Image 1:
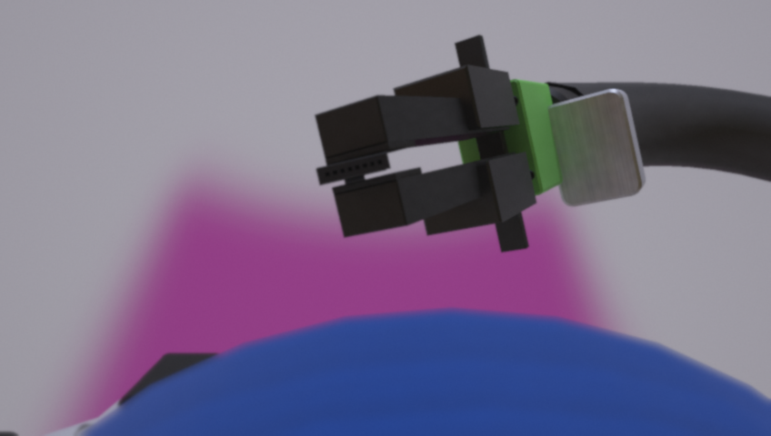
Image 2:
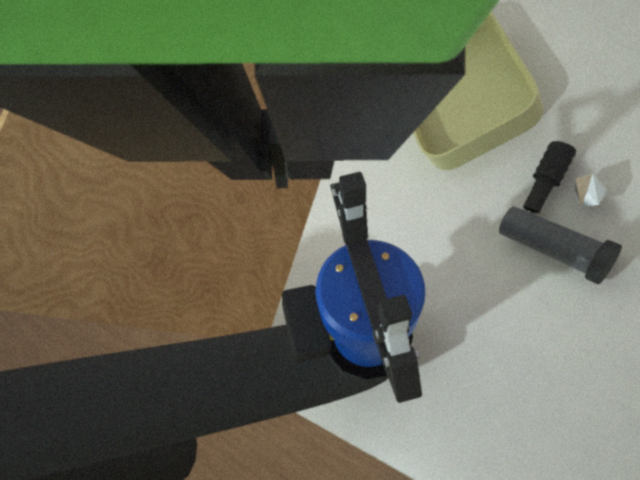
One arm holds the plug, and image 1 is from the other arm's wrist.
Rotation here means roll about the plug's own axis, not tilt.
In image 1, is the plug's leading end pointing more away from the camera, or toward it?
Toward

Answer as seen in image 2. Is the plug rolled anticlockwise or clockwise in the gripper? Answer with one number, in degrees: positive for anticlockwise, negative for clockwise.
0
